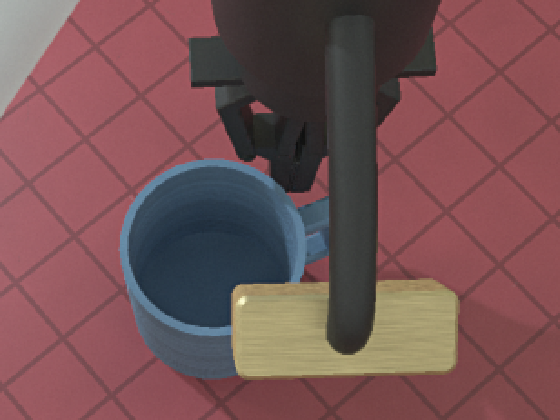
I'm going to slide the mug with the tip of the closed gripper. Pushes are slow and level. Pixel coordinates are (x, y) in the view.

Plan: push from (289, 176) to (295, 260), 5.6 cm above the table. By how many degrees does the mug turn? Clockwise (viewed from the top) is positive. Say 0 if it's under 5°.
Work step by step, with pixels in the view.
In the view, it goes mostly down.
The center of mass is at (224, 275). Projected to the push's height, it's at (224, 262).
The push's line passes right of the center of mass.
Pushing down, right of the center of mass, turns it clockwise.
Answer: 30
